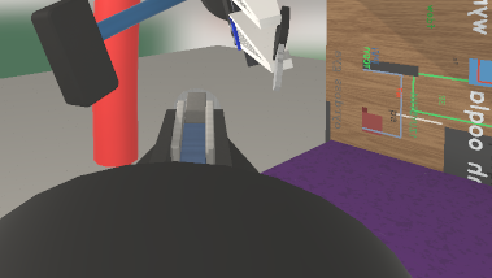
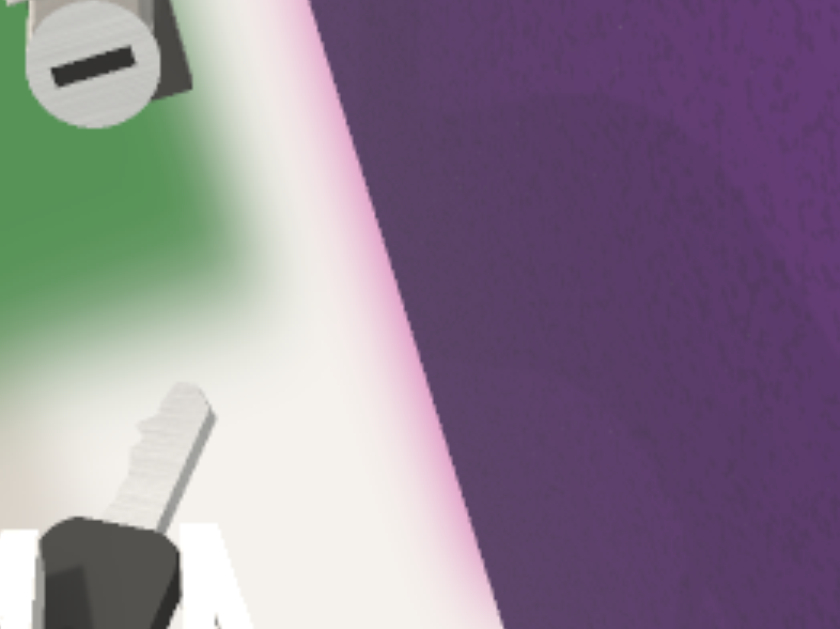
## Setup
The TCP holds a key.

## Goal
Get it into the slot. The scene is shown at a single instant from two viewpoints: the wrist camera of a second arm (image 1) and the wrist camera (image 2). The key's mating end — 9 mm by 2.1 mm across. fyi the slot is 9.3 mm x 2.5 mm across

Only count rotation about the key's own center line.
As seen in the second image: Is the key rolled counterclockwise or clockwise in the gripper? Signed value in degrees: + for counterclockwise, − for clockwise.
26
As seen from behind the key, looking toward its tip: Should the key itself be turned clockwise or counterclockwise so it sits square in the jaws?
clockwise
